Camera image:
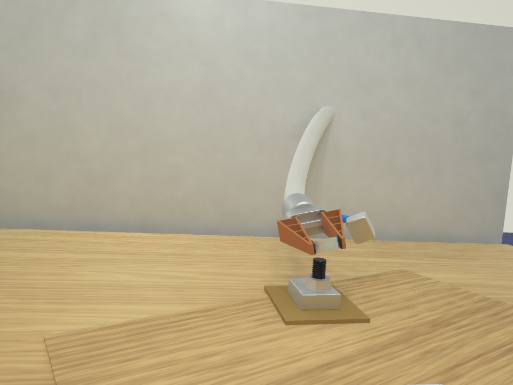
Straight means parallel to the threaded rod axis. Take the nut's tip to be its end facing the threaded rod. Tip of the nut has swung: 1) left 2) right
2
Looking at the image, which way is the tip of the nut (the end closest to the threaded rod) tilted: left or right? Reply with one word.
right
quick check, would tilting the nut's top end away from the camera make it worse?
yes
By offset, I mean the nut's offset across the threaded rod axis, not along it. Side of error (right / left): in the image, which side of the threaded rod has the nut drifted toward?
Right
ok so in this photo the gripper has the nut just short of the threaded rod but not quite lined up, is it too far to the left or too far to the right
too far to the right
